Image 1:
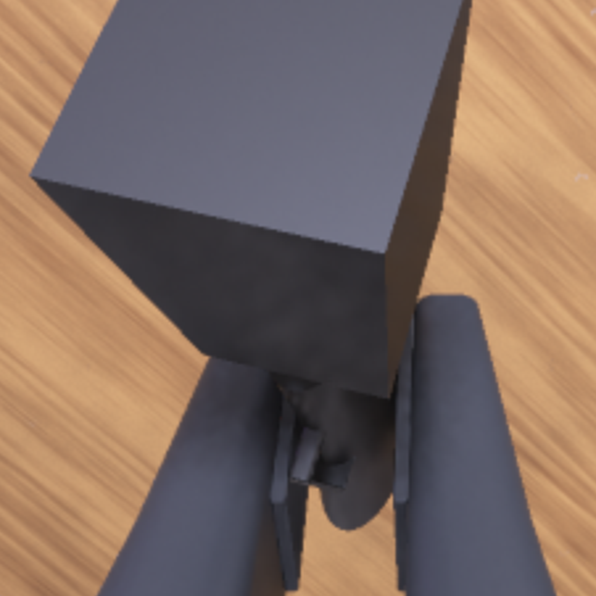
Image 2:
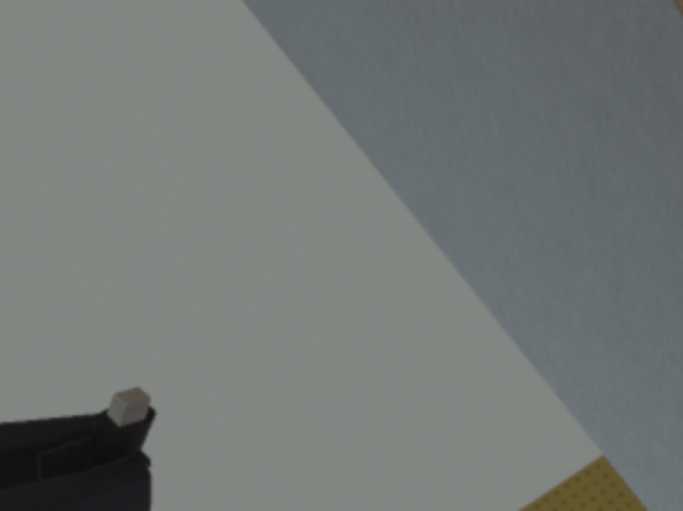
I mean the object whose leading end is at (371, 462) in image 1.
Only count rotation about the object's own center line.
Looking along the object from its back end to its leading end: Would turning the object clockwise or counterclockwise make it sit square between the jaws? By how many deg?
counterclockwise, 14°
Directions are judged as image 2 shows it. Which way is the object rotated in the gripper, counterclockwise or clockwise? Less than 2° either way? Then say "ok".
counterclockwise
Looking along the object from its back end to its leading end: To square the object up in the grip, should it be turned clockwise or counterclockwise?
counterclockwise
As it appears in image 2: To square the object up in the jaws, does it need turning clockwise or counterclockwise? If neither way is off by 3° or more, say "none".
clockwise
